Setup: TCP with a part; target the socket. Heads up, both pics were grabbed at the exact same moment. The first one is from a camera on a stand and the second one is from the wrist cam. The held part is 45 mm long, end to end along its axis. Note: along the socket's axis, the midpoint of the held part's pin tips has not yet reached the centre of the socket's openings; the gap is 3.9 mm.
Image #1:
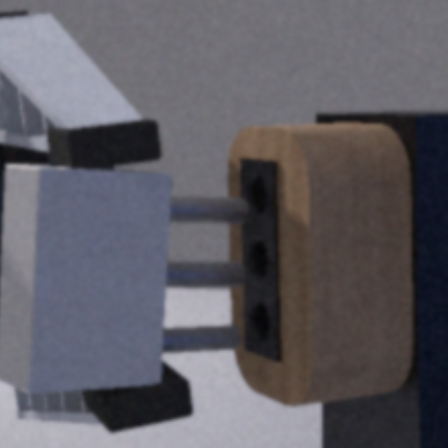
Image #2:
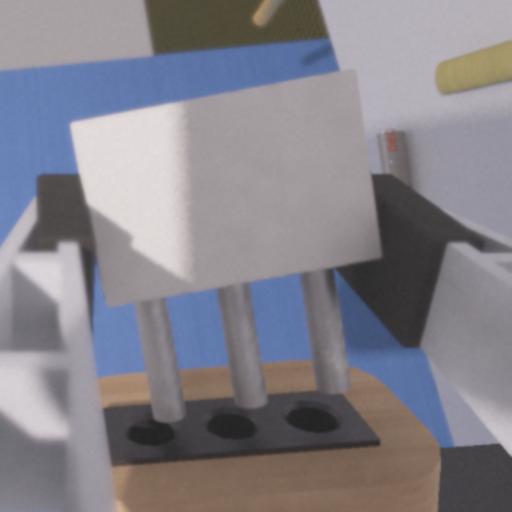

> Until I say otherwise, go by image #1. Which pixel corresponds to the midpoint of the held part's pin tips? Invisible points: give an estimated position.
[237, 274]
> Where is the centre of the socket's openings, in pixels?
[258, 258]
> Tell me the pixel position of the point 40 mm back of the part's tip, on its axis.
[42, 276]
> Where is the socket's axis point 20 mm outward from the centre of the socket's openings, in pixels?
[159, 267]
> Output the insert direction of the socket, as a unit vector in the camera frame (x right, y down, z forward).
[0.87, -0.07, 0.50]
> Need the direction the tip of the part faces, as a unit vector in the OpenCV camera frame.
[0.78, 0.02, 0.62]
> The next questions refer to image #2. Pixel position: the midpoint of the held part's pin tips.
[251, 401]
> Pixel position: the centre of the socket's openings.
[231, 422]
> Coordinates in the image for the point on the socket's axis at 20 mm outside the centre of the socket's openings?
[228, 298]
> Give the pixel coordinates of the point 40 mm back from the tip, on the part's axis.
[207, 131]
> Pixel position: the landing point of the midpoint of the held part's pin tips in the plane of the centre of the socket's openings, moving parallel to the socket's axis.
[251, 424]
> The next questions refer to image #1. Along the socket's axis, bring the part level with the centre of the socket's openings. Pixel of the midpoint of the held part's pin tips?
[256, 272]
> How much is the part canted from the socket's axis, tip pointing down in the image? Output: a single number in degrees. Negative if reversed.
4
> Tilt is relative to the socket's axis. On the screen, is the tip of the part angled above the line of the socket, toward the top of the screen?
No
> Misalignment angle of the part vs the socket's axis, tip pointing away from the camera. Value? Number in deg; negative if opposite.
9
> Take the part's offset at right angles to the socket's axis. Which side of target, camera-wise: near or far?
Far.
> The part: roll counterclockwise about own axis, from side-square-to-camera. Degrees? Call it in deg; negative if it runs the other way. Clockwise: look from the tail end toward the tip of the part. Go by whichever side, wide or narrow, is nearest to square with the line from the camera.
-7
